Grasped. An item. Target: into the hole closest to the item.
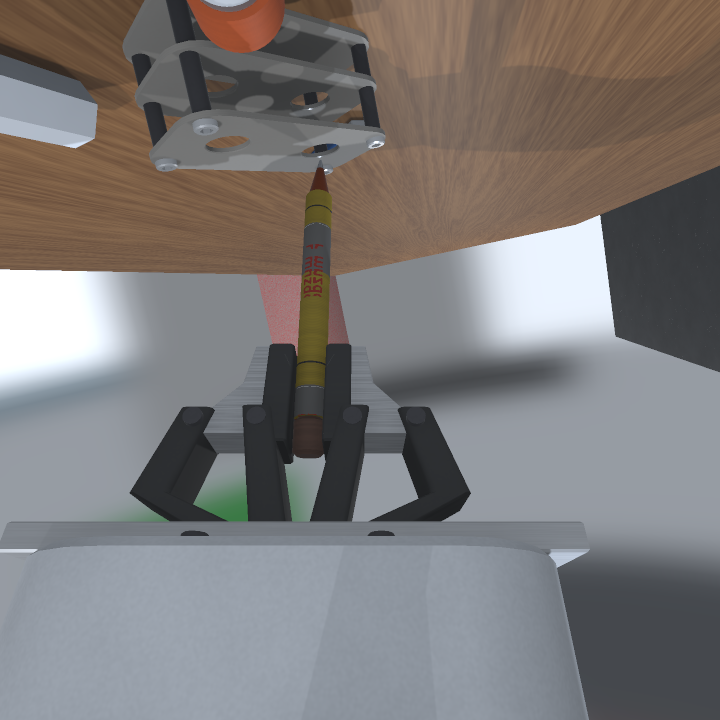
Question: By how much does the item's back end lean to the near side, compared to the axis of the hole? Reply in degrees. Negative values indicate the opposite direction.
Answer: +30

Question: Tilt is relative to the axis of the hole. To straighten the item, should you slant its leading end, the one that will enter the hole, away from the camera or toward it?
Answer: toward

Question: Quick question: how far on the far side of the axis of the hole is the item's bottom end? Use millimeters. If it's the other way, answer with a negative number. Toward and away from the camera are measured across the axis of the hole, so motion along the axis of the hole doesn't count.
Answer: -1
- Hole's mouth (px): [320, 151]
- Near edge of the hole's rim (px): [318, 144]
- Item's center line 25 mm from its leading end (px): [318, 221]
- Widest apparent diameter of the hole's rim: 38 px
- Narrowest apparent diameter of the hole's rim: 12 px
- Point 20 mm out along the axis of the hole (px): [332, 211]
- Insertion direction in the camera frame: [-0.19, -0.97, -0.13]
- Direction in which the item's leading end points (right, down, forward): [0.00, -0.93, 0.38]
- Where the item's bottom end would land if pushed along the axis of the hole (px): [318, 150]
